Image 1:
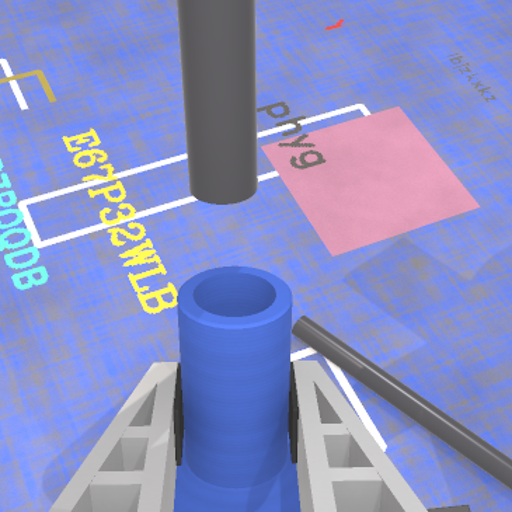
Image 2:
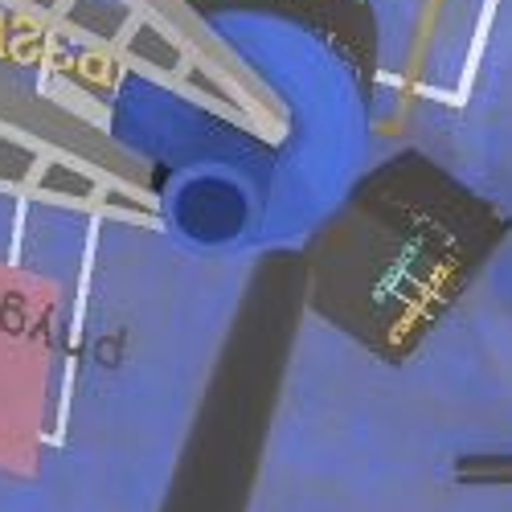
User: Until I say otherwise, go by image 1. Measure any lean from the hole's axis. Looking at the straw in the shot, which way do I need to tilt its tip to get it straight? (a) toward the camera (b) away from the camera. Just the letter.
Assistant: a
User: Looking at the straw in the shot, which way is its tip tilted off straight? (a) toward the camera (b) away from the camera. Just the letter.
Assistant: b
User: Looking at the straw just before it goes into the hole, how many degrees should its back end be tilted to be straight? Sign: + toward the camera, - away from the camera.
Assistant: -4°
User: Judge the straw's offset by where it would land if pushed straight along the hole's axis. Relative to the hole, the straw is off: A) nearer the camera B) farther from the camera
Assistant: B
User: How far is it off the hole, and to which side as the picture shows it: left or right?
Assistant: 1.4 mm to the left
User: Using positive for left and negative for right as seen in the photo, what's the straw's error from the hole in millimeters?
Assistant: +1.4 mm
